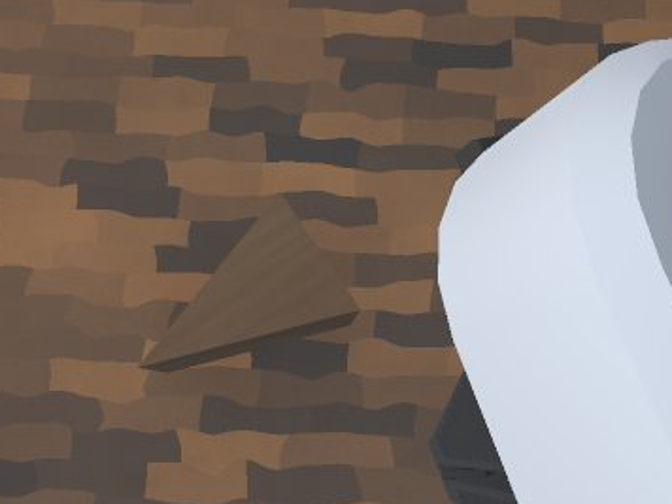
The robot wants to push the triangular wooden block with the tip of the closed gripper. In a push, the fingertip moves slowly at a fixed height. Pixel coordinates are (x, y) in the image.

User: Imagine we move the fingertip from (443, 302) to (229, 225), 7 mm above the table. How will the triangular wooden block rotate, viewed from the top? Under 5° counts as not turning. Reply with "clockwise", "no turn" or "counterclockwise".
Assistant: counterclockwise
